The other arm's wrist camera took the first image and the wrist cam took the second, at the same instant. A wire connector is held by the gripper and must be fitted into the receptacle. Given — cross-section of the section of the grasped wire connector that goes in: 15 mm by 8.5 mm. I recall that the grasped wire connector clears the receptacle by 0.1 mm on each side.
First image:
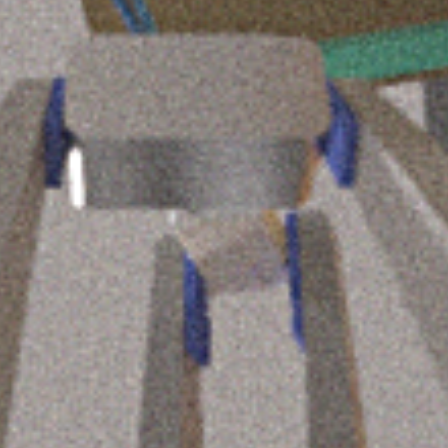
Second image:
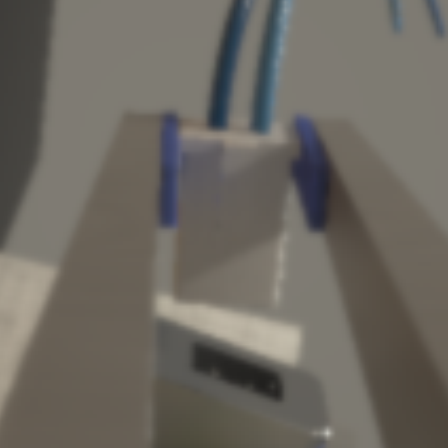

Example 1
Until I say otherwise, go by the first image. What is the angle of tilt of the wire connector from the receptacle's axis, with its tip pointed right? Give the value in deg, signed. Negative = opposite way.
-19
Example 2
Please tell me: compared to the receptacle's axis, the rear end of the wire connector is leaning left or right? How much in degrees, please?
Right, 19 degrees
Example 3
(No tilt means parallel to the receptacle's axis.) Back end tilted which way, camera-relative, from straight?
Away from the camera.
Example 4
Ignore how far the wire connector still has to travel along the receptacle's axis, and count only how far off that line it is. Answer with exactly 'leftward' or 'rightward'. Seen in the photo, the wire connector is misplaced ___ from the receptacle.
rightward
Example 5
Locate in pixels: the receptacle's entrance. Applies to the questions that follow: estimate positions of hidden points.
(172, 157)
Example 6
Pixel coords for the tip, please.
(215, 199)
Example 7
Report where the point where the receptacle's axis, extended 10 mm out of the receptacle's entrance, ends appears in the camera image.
(170, 193)
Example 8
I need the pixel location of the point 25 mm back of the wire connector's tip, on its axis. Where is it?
(251, 267)
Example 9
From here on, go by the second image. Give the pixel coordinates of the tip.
(224, 294)
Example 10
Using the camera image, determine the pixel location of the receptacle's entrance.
(237, 371)
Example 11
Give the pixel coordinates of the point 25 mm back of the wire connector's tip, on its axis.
(238, 131)
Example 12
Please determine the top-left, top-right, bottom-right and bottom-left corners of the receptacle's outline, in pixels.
(192, 339), (281, 373), (284, 403), (190, 369)
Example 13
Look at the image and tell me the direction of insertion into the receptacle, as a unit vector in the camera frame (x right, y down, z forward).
[-0.40, 0.86, 0.32]
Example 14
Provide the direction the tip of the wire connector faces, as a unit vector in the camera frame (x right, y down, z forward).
[-0.07, 0.94, 0.32]
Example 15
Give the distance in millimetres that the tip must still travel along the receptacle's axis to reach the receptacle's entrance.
11.5 mm
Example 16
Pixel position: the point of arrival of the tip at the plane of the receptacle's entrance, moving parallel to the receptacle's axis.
(193, 355)
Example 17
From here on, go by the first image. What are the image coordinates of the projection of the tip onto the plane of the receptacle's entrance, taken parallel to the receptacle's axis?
(221, 158)
